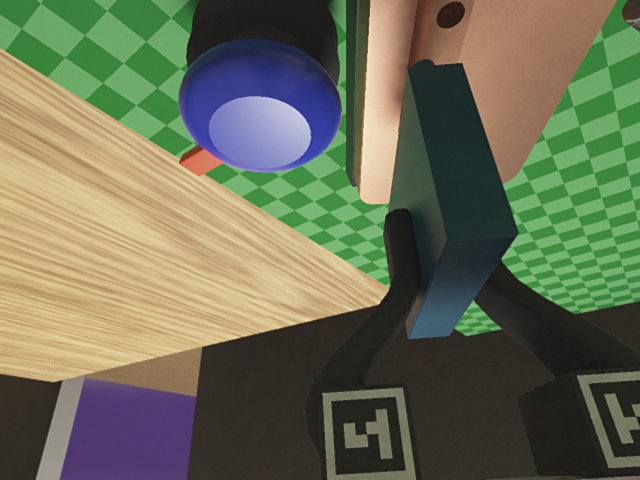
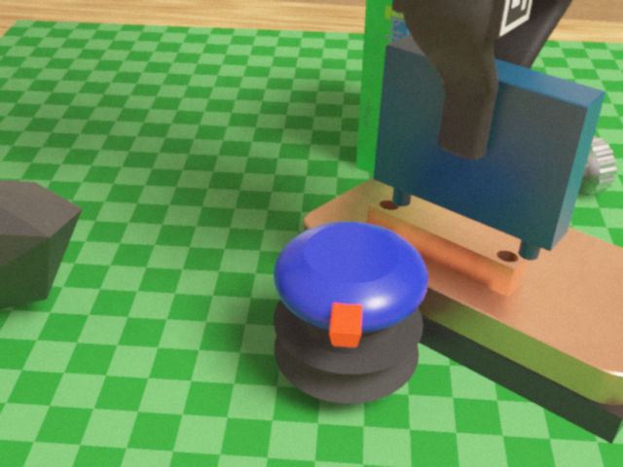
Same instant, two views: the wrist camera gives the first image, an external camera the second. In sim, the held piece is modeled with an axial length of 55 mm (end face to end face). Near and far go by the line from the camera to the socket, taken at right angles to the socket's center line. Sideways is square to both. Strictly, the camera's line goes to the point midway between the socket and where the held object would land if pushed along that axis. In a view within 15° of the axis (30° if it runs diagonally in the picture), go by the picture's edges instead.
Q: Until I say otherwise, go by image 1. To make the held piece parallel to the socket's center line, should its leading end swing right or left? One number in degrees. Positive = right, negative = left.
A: -4.7

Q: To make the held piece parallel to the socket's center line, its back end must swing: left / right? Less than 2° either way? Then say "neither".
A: Right

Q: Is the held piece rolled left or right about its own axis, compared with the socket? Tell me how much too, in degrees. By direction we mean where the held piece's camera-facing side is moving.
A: Left, 0.9°

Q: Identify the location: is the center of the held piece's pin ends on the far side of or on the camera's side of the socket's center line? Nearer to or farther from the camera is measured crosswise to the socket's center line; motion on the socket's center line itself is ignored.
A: Far side

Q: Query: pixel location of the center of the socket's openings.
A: (433, 88)

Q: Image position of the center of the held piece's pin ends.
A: (411, 131)

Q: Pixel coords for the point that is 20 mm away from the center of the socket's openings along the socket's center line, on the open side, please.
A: (453, 138)

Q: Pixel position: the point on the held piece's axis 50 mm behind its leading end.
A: (444, 280)

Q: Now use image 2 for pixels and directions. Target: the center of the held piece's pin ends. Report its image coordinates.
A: (461, 228)

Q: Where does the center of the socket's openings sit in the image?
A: (445, 229)

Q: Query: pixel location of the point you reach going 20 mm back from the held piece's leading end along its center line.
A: (471, 174)

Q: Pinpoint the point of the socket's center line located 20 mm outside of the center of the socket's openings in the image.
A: (456, 177)

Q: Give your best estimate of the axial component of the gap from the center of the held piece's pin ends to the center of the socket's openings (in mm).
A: 7.5 mm

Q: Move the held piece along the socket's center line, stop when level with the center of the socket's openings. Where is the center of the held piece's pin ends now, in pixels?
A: (457, 247)

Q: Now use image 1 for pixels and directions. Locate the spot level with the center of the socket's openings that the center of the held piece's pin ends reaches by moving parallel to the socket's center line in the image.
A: (406, 114)
